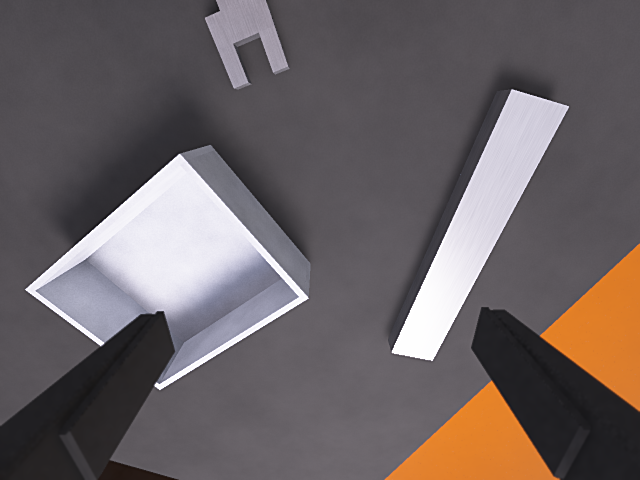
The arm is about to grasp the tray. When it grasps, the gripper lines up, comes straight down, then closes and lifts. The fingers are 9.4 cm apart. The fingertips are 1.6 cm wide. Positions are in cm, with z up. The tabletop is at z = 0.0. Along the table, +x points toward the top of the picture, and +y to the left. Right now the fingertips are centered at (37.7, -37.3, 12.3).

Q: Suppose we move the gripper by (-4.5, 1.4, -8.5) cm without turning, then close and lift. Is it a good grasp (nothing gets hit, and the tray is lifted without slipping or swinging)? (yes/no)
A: yes

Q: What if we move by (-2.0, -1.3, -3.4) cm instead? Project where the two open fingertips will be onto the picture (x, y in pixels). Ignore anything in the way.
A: (244, 313) and (455, 311)

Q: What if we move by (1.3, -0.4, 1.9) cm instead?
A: (135, 345) and (543, 341)

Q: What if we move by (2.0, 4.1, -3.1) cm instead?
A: (89, 232) and (338, 229)

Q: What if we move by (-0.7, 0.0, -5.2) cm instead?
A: (224, 269) and (418, 266)

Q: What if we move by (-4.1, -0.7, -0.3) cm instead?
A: (217, 410) and (467, 407)

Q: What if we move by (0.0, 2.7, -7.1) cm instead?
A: (183, 239) and (359, 237)

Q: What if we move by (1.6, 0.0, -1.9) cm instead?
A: (186, 255) and (457, 252)

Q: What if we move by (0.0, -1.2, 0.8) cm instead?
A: (198, 350) and (530, 346)
